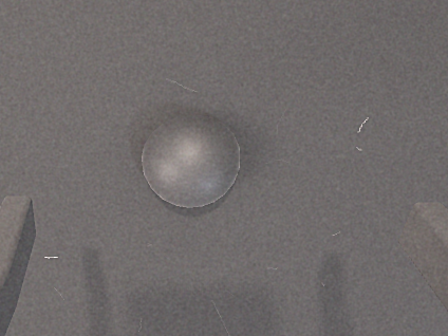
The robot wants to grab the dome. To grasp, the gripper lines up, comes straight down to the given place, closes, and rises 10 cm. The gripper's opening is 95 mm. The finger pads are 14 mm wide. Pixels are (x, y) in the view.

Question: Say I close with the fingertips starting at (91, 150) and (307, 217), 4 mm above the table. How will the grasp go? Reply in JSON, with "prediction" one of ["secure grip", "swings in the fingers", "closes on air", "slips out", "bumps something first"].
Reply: {"prediction": "secure grip"}
